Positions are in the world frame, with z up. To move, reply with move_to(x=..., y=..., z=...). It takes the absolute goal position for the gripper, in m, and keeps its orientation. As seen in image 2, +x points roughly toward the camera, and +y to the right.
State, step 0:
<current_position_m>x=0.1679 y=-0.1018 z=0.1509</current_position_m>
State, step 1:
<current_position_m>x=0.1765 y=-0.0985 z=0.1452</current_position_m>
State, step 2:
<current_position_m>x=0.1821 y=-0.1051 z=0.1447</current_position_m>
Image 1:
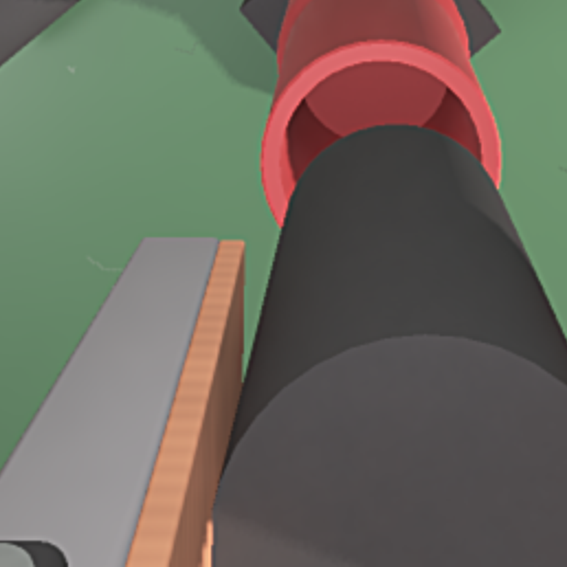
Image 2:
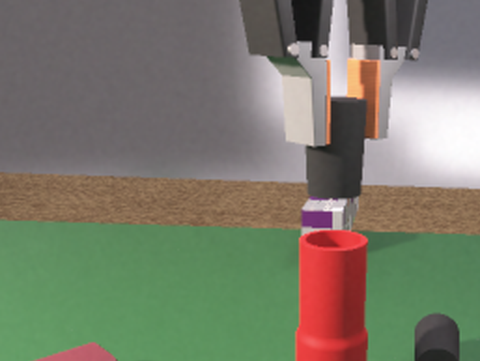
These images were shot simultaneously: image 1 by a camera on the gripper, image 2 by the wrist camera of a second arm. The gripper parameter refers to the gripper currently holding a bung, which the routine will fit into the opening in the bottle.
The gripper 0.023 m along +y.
move_to(x=0.1821, y=-0.0821, z=0.1447)
